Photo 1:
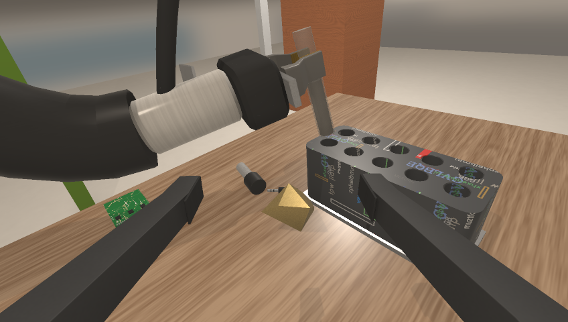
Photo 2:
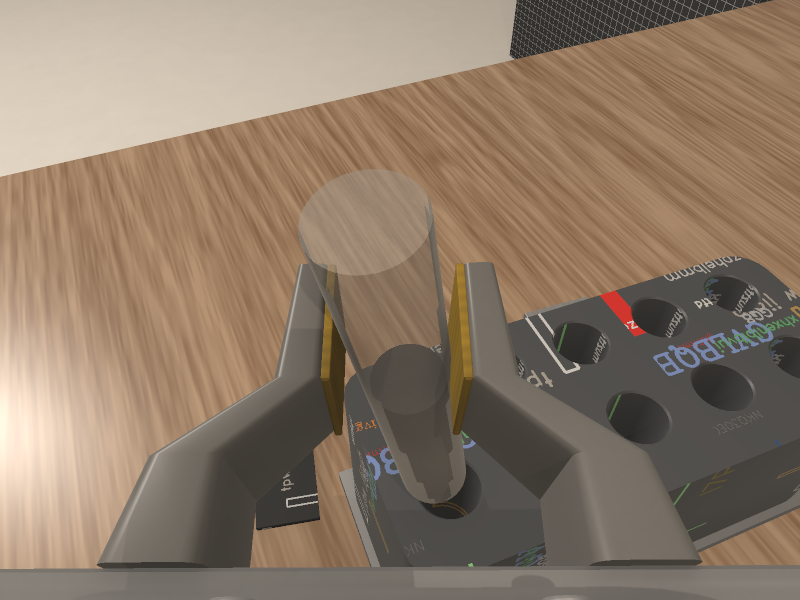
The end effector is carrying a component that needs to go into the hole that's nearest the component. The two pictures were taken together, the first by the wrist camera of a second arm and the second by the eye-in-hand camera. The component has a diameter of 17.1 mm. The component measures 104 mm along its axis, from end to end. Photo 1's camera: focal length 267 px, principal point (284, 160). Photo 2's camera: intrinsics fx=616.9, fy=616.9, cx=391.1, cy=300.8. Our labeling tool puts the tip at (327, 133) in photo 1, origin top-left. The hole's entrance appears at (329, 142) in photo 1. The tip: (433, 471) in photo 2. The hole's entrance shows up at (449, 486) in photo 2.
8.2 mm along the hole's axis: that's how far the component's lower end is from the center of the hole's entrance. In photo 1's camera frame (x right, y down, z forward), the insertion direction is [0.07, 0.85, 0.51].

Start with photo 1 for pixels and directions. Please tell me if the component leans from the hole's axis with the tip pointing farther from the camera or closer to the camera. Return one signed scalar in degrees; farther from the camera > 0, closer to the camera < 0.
-1
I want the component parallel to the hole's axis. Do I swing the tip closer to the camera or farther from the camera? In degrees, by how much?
Farther, 1°
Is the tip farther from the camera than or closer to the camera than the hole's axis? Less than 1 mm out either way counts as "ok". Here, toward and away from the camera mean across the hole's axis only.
Farther
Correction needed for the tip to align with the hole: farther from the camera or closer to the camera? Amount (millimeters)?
Closer, 4.0 mm
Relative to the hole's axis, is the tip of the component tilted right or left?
Right
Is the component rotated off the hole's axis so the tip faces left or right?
Right
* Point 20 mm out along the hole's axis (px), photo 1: (329, 125)
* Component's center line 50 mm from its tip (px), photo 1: (315, 88)
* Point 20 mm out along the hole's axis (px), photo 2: (453, 449)
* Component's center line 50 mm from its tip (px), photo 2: (412, 395)
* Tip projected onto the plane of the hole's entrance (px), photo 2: (432, 486)
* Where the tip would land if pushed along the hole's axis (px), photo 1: (326, 140)
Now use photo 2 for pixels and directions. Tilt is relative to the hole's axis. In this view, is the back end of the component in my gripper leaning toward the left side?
Yes
